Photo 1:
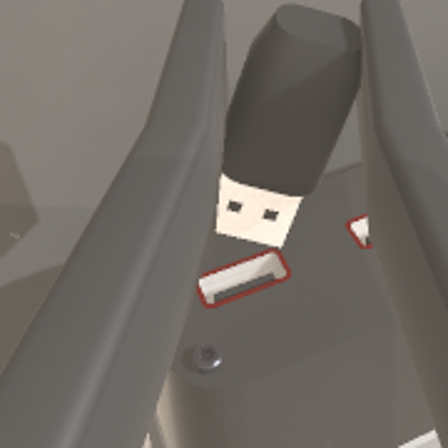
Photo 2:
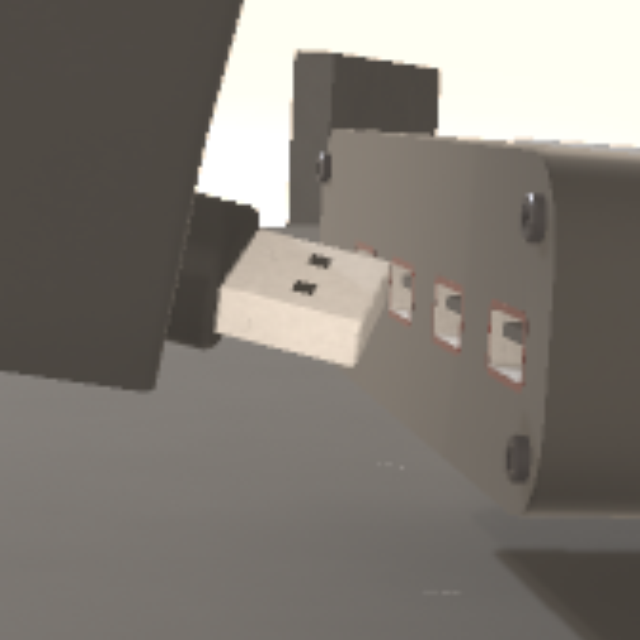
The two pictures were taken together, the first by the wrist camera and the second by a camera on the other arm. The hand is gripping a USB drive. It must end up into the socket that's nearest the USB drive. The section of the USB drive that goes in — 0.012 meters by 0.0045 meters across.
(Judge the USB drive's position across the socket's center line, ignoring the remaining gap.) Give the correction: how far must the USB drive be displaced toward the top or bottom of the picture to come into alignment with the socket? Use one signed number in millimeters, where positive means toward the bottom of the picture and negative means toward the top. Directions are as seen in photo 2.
+2 mm

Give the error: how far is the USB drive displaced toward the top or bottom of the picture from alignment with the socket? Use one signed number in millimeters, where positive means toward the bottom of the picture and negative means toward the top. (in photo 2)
-2 mm

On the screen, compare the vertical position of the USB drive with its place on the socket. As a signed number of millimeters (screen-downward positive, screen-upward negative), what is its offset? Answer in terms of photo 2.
-2 mm

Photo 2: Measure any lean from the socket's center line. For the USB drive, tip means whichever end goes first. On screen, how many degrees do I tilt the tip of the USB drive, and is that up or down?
11.9°, up

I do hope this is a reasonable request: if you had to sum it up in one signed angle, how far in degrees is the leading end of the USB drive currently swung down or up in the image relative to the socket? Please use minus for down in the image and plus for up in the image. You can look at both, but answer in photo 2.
-11.9°

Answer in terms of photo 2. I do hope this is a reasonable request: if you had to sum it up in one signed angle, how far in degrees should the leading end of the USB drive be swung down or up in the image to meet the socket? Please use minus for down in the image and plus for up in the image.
+11.9°

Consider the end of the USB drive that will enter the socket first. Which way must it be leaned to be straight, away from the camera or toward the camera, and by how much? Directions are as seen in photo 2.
Away from the camera, 16.5°
